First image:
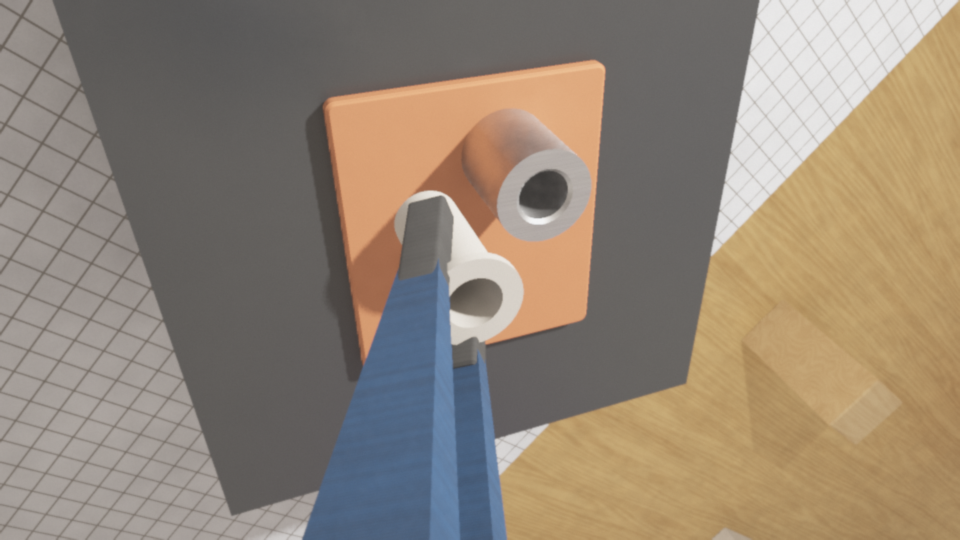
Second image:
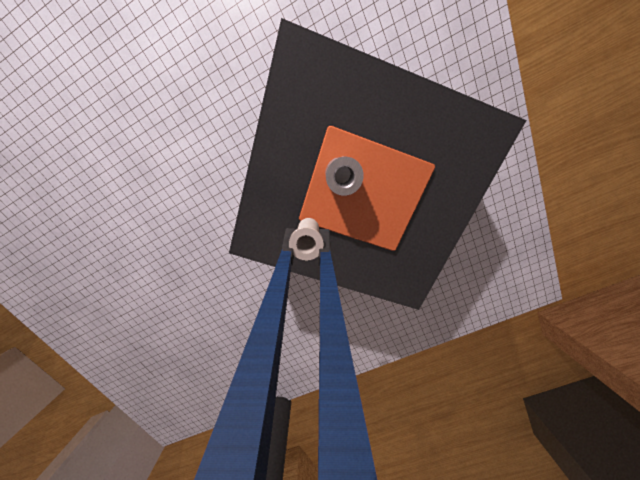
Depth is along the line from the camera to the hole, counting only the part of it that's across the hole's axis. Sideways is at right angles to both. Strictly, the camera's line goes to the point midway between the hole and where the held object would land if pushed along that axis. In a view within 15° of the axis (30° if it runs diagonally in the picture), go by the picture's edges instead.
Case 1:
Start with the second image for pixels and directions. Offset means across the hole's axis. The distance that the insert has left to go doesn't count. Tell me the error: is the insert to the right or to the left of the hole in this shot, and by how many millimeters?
To the left, 25.3 millimeters
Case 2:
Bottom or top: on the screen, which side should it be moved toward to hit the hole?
top
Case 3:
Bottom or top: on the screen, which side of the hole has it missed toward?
bottom
